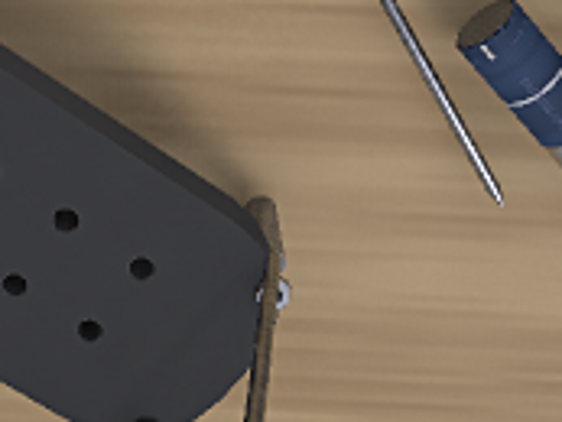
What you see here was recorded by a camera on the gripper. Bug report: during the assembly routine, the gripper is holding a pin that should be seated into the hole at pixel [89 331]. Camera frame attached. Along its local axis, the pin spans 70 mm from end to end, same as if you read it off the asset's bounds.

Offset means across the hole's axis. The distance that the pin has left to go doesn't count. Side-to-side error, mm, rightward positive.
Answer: 26 mm
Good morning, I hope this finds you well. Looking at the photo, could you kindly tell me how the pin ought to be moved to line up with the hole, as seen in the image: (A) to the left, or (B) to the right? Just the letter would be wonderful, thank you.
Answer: A
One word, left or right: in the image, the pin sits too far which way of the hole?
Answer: right
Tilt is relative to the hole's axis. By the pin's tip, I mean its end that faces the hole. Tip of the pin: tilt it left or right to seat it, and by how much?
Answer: Left by 8°
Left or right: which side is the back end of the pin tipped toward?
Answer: Left
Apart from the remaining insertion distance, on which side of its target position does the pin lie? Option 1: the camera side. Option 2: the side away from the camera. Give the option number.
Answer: 1
